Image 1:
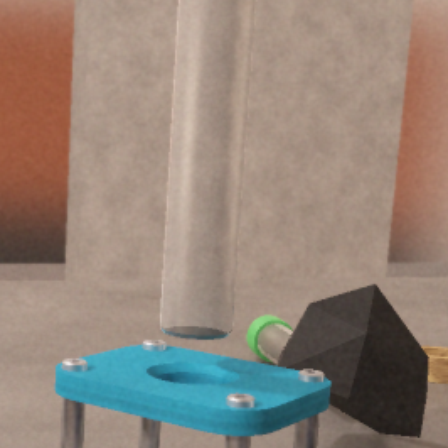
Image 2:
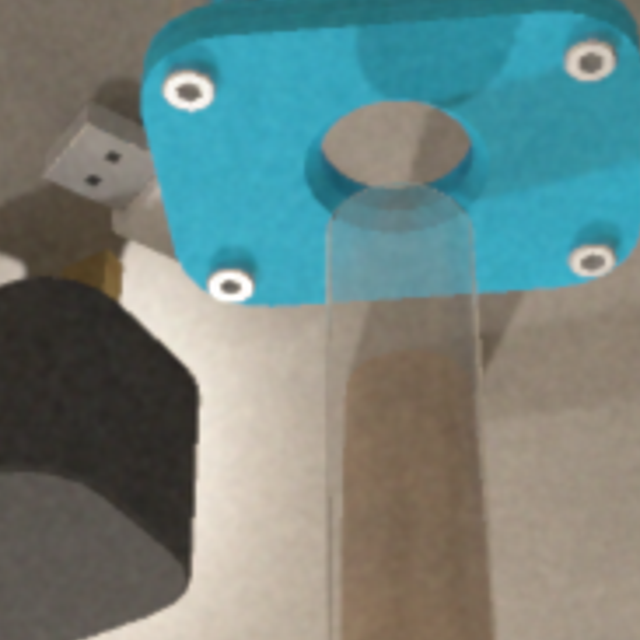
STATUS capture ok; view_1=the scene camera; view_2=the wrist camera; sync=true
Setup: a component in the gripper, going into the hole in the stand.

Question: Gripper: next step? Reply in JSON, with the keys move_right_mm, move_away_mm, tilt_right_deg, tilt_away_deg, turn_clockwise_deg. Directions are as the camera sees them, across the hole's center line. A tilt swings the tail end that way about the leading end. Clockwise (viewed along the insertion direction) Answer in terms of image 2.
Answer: {"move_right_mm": -0.1, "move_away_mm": 0.0, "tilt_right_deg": 0, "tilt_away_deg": 0, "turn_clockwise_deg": 0}
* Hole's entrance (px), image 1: (192, 373)
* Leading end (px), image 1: (195, 332)
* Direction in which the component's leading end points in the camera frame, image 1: [-0.06, 0.97, 0.24]
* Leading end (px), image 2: (399, 229)
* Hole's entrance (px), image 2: (397, 168)
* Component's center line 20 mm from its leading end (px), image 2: (404, 381)
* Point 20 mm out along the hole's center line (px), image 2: (400, 313)
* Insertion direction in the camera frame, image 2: [-0.02, -0.80, 0.60]
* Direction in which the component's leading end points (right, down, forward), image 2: [-0.02, -0.80, 0.60]
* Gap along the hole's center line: 9 mm
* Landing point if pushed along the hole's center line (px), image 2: (397, 168)
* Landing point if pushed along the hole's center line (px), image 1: (193, 373)
